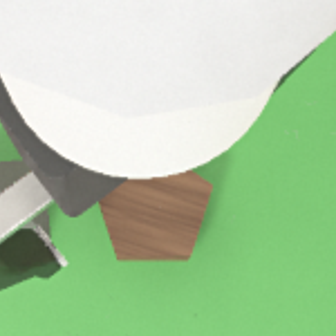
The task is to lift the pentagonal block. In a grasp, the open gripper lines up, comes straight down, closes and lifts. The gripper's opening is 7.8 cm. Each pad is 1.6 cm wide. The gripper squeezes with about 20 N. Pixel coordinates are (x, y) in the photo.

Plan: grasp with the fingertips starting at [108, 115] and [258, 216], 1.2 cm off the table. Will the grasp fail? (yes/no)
no
